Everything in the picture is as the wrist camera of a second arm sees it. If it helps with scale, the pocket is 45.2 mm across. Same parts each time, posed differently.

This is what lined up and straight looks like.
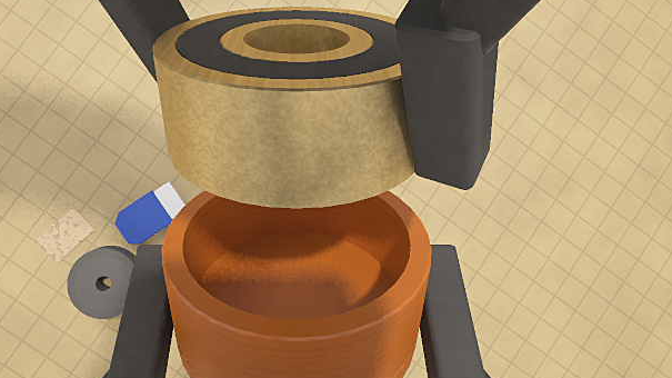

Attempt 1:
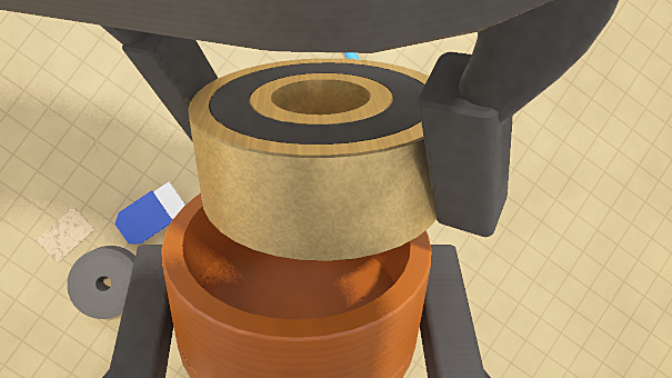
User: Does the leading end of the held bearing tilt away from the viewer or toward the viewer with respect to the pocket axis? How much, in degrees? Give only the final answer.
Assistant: Toward, 1.5 degrees
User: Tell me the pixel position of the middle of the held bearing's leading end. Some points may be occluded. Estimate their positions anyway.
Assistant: (321, 183)
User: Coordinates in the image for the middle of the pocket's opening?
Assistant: (296, 232)
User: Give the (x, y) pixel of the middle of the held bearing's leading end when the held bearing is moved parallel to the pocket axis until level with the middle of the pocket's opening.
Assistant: (320, 232)
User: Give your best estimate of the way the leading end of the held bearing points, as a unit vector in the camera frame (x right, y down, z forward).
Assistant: [0.04, 0.87, 0.48]
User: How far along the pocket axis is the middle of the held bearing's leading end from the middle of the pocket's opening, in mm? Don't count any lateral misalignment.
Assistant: 11.9 mm

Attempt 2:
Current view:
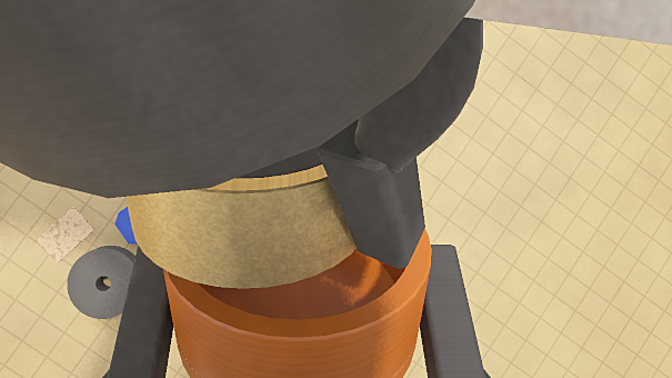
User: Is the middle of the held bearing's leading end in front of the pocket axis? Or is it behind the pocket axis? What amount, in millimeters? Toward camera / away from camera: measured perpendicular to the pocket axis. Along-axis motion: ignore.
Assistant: In front, 0.6 mm
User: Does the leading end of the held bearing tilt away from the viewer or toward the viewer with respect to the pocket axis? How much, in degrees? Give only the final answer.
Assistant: 0.0 degrees
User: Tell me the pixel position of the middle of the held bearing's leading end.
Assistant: (253, 203)
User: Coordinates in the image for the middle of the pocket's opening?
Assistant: (296, 232)
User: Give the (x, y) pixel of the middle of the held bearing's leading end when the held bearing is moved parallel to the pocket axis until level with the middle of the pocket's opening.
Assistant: (255, 235)
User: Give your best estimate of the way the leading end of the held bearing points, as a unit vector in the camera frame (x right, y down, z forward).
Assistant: [-0.01, 0.86, 0.51]
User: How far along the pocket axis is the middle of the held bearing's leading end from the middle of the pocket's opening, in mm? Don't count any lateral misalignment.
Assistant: 7.7 mm
